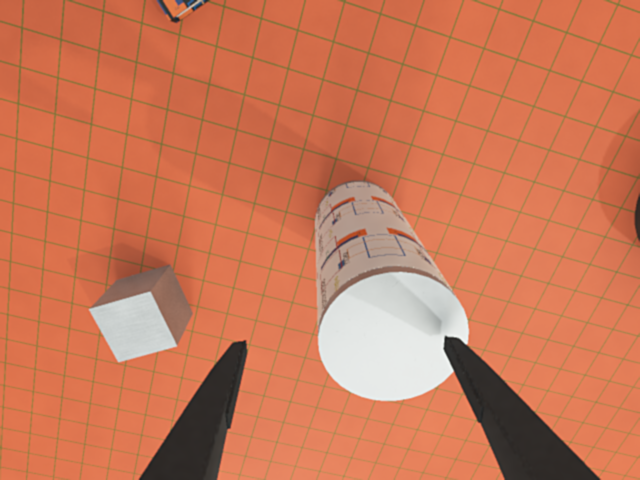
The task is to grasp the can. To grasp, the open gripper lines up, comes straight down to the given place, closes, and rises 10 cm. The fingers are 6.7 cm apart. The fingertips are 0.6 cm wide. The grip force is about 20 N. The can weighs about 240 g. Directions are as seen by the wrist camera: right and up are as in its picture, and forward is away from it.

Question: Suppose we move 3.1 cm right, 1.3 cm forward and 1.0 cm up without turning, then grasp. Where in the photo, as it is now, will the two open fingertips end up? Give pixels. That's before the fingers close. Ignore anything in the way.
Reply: [336, 310] and [517, 306]

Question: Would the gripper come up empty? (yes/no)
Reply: yes

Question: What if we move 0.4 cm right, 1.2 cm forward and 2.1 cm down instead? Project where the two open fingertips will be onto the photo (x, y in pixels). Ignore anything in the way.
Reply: [262, 397] and [444, 392]

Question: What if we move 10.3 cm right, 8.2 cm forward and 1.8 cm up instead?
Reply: [469, 275] and [595, 272]

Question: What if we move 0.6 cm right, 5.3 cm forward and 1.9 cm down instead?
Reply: [278, 359] and [424, 356]

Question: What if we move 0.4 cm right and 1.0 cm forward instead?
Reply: [261, 340] and [445, 336]

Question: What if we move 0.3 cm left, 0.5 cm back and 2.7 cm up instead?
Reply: [236, 266] and [440, 262]

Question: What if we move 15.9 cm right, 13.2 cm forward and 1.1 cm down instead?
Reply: [530, 313] and [633, 311]

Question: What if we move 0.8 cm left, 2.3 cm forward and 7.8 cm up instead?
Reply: [237, 132] and [407, 130]

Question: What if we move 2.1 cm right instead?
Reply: [309, 346] and [505, 342]
